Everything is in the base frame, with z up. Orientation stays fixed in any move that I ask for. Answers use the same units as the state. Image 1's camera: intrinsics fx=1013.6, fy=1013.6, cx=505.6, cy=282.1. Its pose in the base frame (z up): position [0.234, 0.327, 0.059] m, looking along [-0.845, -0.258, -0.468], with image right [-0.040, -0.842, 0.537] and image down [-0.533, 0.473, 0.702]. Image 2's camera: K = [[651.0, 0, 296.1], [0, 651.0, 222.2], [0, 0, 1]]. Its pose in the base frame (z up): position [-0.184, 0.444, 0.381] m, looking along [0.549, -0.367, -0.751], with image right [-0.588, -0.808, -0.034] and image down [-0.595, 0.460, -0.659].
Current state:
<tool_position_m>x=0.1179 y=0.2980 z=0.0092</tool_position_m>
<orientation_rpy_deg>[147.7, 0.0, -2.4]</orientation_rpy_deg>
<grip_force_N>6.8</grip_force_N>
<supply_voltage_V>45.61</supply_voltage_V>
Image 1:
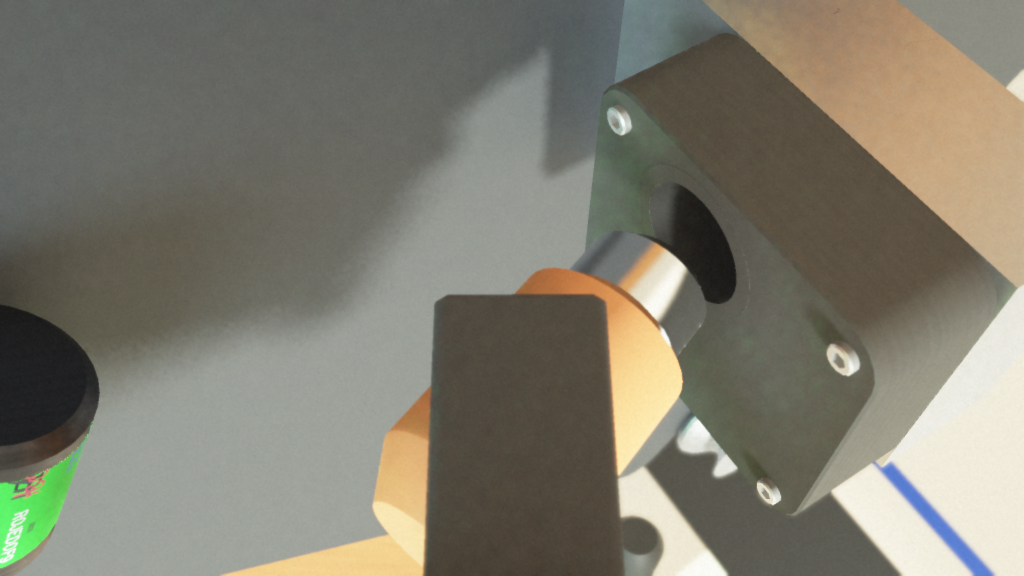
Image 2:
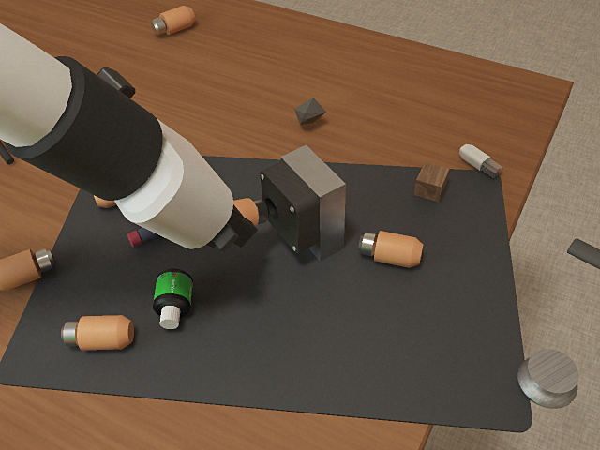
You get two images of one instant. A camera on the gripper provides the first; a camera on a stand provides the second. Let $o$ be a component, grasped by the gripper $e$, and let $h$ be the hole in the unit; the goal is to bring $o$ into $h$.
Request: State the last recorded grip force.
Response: 6.8 N
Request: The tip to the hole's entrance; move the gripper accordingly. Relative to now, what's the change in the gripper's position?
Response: x=-0.0002 y=-0.0066 z=-0.0011
